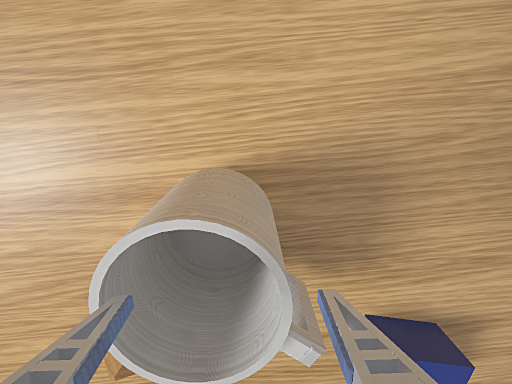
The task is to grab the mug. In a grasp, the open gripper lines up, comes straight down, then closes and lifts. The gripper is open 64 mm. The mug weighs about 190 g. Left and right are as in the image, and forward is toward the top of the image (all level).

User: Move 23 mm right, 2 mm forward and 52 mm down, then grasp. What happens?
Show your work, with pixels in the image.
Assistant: Open fingertips: [217, 232] and [335, 228]
Their height above the table: 33 mm
Way in: clear.
The fingers overlap it by 51 mm from their tips.
Width at the pads: 3 mm
Once gripped, the pads press on it head-on.
Weight: about 190 g
Center of mass: [220, 254], 31 mm horizontally from the middle of where it's gripped
The pads can hold that.
Answer: It's held firmly, and lifts cleanly.

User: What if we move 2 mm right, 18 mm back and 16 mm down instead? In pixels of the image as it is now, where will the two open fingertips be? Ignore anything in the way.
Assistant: [159, 310] and [310, 306]

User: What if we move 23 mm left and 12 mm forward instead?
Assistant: [60, 270] and [252, 264]

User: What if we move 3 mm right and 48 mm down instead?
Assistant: [178, 238] and [300, 235]

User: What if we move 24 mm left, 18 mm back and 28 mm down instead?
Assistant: [111, 293] and [249, 289]
